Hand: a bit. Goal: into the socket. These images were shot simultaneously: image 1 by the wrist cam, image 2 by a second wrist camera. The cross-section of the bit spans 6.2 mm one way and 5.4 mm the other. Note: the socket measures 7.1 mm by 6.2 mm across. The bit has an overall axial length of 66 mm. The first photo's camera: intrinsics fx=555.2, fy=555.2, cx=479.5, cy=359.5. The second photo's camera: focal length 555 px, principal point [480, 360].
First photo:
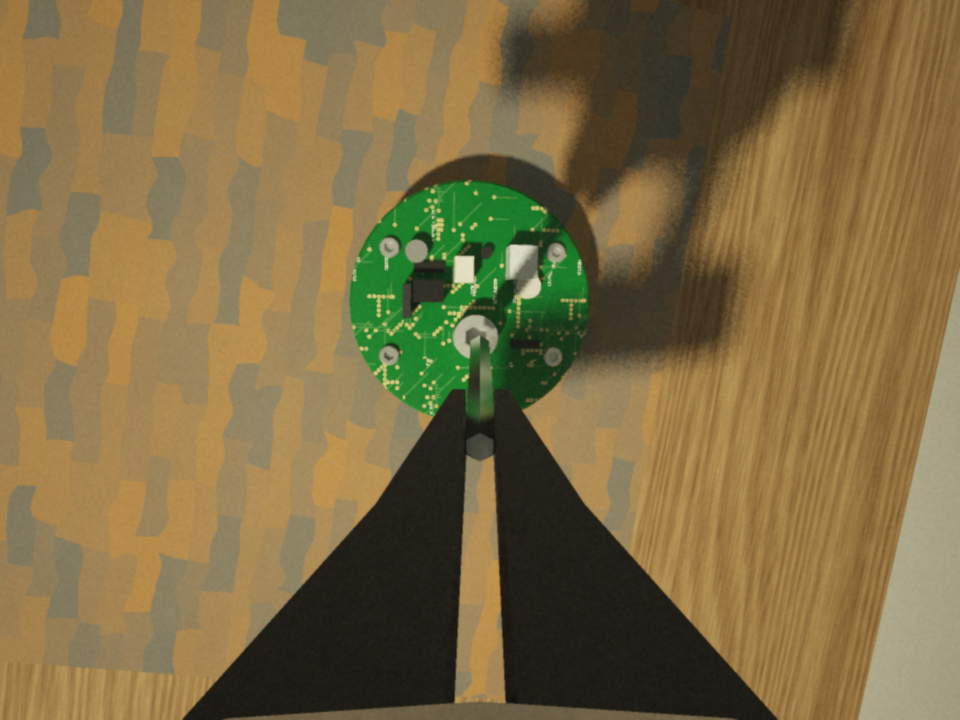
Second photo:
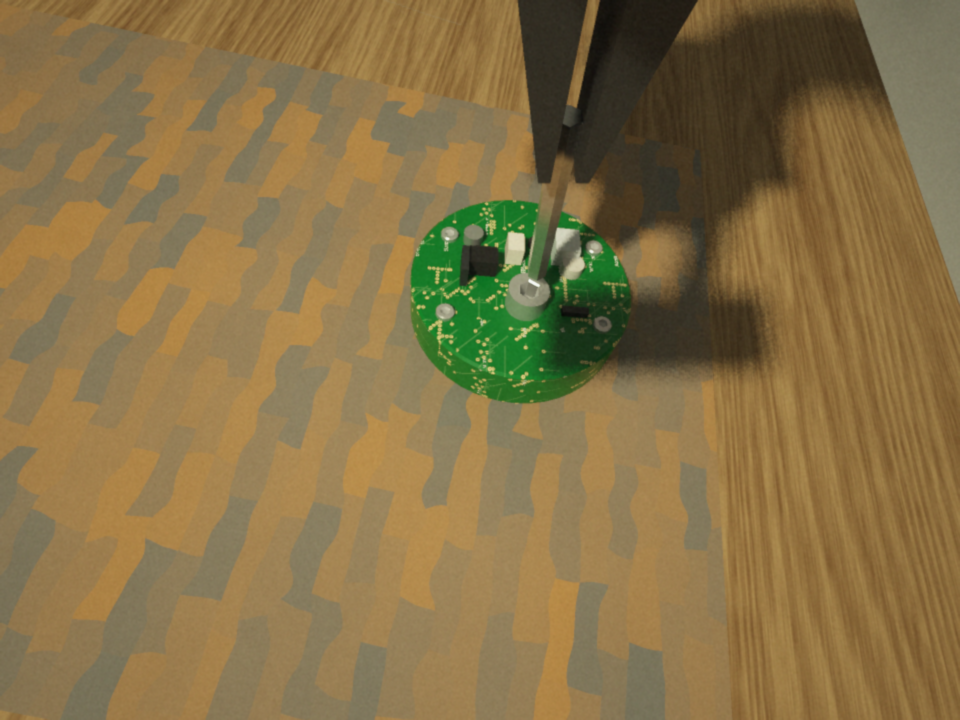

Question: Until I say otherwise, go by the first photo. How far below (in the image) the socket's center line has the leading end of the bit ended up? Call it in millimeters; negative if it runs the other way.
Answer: 1.8
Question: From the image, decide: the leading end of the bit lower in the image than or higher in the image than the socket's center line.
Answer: Lower
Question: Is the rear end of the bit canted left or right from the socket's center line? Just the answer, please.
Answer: Left
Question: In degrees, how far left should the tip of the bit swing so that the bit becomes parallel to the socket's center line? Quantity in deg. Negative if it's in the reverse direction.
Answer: 6
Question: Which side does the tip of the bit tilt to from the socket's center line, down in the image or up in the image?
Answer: Up
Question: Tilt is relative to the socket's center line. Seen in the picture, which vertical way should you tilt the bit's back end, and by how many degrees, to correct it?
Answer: Up, 12°
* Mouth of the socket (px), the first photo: [476, 337]
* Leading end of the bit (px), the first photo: [479, 345]
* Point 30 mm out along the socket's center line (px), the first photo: [488, 343]
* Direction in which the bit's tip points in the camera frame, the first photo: [0.00, -0.29, 0.96]
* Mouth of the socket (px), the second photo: [529, 289]
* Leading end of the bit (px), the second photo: [536, 272]
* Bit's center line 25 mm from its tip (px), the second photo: [545, 229]
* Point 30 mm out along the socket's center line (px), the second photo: [549, 224]
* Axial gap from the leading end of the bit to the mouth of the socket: 11.0 mm
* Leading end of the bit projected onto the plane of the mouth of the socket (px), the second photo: [529, 293]
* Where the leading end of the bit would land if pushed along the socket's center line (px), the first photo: [475, 343]
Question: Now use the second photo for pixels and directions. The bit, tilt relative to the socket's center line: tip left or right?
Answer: Right
